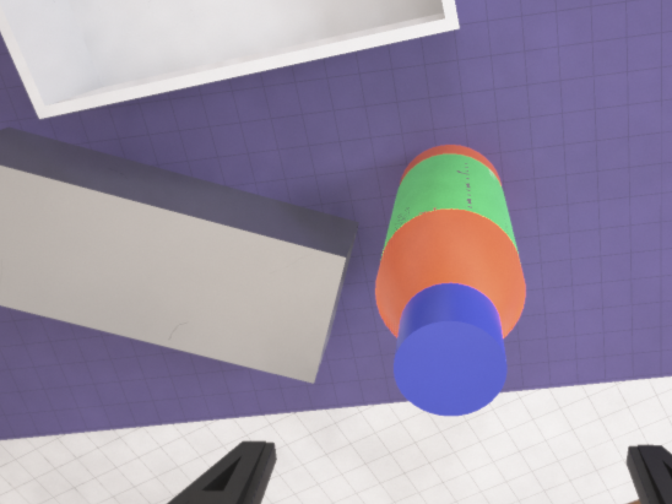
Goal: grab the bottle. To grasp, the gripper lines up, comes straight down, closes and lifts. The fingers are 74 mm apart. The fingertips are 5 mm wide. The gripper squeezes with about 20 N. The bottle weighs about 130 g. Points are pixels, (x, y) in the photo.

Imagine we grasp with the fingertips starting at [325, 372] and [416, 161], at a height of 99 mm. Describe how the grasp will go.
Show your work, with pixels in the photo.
Way in: clear.
Between the pads: nothing. They close 4 mm to the side of it.
Answer: The fingers miss it, and close on air.
